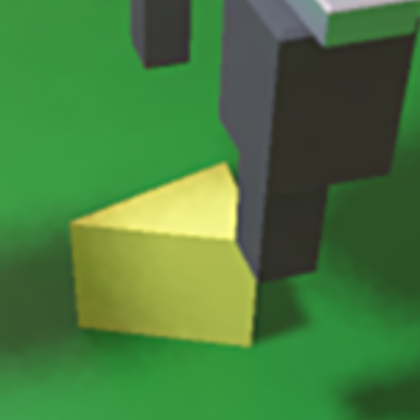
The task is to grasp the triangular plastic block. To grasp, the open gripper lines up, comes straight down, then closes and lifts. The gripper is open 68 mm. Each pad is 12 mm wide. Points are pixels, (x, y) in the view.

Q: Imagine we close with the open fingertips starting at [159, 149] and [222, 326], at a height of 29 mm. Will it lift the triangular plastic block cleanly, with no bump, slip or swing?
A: Yes.
